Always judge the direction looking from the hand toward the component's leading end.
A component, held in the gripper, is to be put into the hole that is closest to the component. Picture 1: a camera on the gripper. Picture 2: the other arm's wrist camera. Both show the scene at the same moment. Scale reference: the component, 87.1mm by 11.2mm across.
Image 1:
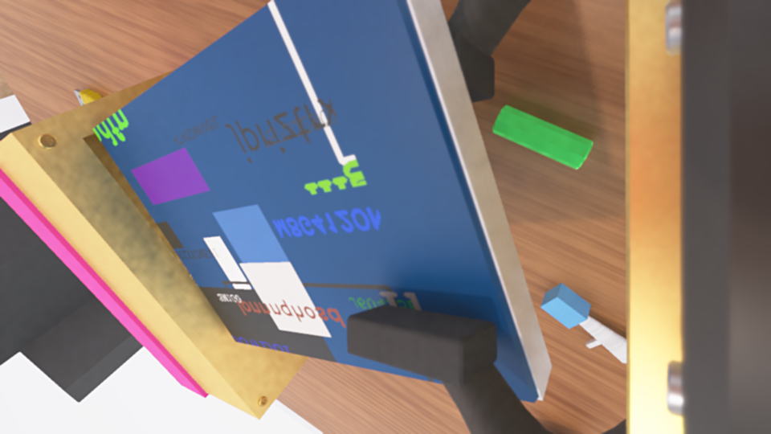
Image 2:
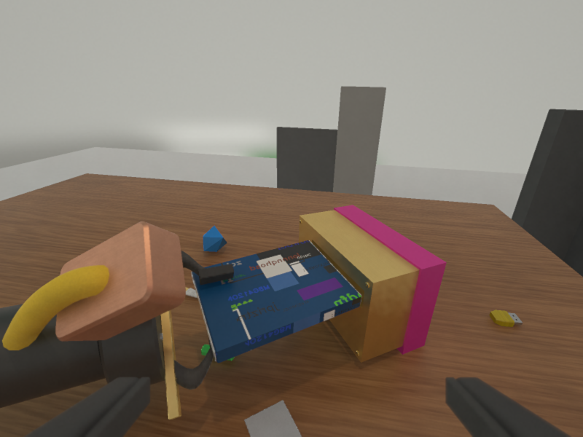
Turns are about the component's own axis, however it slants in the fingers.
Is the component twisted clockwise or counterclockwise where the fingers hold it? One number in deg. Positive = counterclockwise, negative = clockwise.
29

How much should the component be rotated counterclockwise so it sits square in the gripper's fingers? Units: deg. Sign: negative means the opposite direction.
-29
